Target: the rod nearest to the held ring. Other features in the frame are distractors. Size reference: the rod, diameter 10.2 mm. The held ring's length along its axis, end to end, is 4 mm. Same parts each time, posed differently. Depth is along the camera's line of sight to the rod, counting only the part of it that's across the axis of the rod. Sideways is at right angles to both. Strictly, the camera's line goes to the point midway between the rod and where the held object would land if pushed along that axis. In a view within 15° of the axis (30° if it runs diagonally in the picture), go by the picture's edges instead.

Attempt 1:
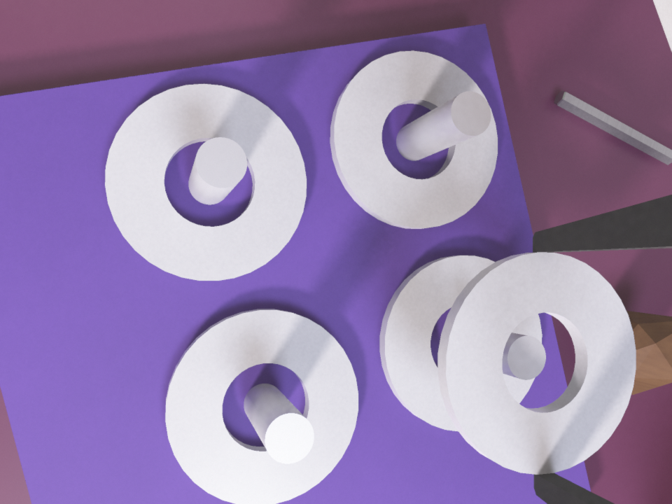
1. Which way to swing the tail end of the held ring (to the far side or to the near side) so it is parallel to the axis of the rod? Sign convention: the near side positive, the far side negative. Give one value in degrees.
0
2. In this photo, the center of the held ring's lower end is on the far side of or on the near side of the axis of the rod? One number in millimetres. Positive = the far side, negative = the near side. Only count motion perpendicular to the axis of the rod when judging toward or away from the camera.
0.0

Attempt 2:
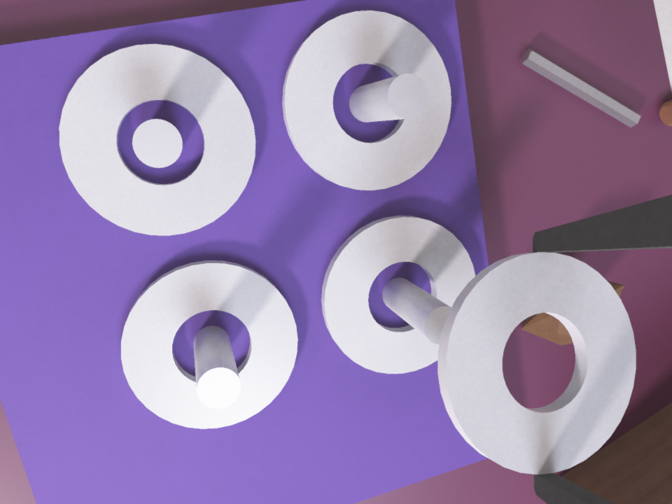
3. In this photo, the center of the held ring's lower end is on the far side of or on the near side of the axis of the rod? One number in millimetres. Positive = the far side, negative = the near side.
11.8

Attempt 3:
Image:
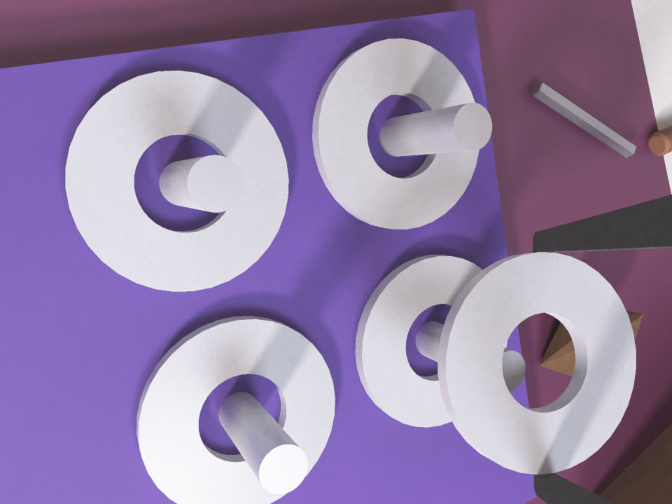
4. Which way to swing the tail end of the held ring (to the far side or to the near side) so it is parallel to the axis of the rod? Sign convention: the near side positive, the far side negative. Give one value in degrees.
-11

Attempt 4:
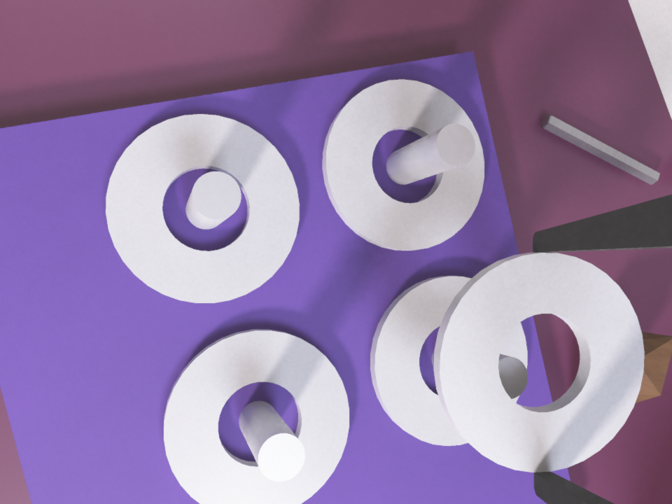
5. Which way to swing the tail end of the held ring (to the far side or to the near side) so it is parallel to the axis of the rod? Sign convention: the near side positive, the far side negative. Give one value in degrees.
-6

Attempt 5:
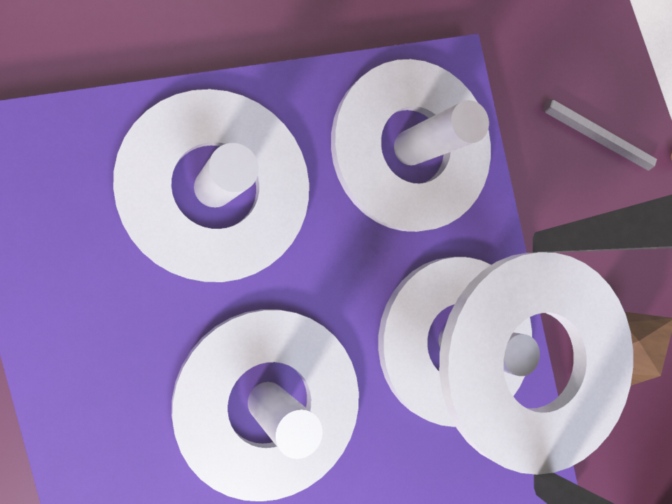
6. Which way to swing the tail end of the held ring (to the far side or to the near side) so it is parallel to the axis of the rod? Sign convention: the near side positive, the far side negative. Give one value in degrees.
0
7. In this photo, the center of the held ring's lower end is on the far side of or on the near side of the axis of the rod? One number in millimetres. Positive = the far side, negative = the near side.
-3.3
